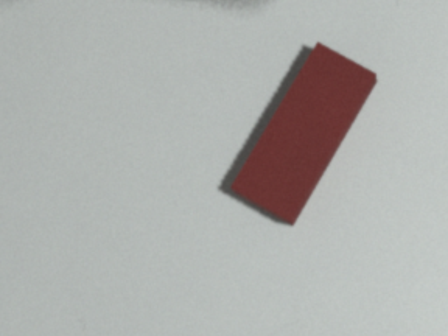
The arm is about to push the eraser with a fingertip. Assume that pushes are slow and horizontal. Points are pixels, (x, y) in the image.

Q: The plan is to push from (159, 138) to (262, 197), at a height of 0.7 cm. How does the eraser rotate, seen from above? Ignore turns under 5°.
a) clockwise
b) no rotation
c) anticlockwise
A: c
